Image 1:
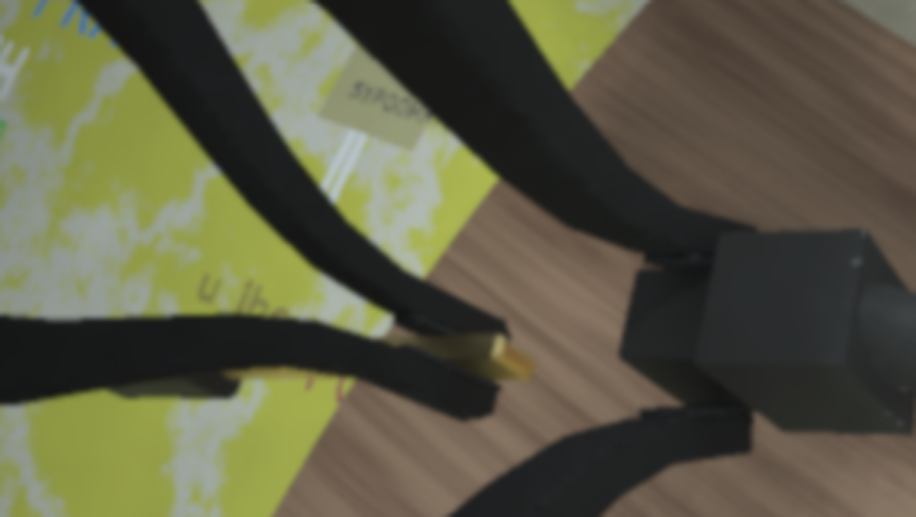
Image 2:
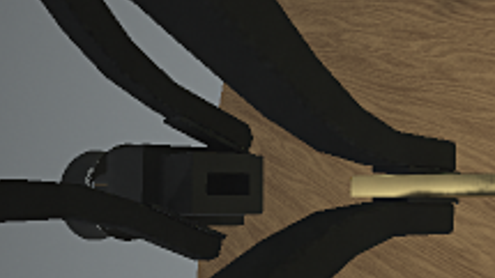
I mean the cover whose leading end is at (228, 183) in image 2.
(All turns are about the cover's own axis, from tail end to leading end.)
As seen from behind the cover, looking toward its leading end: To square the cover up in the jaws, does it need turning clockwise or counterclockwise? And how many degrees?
counterclockwise, 20 degrees

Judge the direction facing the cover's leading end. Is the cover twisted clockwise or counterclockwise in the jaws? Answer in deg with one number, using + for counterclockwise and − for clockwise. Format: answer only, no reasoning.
+20

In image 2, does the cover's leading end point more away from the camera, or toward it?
toward

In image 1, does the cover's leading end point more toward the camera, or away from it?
away
